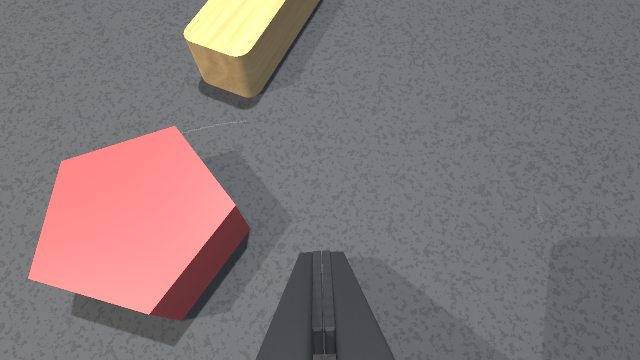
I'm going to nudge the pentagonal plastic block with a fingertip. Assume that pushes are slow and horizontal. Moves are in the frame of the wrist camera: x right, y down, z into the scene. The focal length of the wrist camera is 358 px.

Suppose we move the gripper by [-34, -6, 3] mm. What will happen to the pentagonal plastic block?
It slides along with almost no turn.

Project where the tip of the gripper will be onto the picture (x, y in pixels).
[196, 237]
